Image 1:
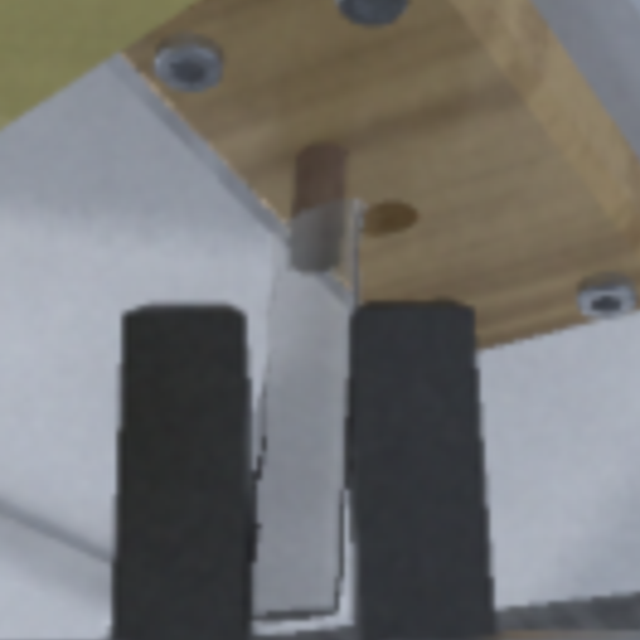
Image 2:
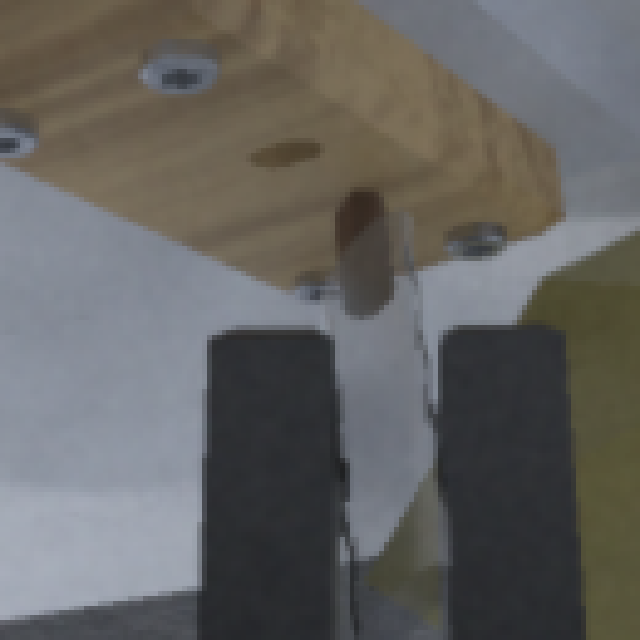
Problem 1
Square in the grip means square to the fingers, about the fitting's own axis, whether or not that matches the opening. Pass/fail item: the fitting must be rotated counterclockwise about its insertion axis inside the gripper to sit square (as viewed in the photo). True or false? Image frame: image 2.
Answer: True
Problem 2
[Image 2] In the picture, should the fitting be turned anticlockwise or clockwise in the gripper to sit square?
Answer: anticlockwise
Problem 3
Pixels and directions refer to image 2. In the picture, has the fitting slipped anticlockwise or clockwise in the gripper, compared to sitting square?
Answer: clockwise
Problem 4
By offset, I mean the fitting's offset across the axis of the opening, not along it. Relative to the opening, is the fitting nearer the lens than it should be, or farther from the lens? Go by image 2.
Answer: Farther
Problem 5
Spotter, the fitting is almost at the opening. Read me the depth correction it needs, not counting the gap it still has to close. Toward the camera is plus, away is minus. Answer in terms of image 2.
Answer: +8.8 mm
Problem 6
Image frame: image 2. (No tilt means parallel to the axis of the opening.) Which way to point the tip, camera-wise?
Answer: Toward the camera.
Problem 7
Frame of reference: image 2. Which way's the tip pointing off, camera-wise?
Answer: Away from the camera.
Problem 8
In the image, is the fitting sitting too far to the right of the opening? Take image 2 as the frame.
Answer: Yes
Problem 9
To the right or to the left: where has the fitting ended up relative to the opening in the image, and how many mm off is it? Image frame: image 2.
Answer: To the right, 4.9 mm
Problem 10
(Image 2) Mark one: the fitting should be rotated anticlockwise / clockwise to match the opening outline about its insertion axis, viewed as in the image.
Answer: clockwise
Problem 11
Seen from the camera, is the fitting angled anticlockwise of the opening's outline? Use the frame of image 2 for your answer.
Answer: Yes
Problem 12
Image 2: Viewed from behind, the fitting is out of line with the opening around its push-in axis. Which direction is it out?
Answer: Counterclockwise
